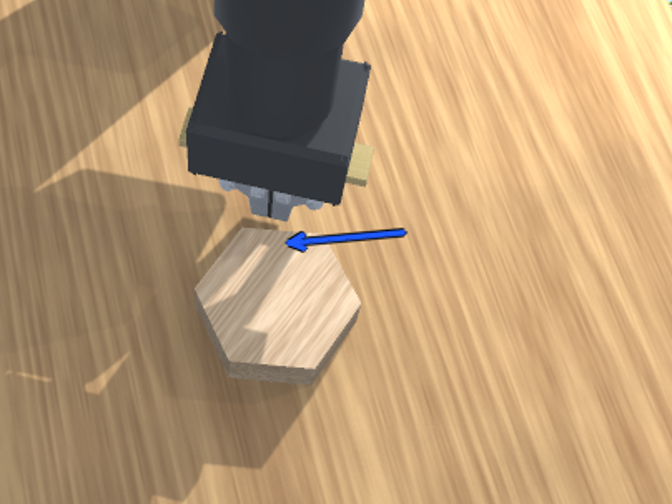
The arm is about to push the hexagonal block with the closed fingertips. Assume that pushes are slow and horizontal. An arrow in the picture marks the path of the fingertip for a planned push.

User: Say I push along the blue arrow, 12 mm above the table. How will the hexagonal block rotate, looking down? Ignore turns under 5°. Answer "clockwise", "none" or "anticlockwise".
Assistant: anticlockwise
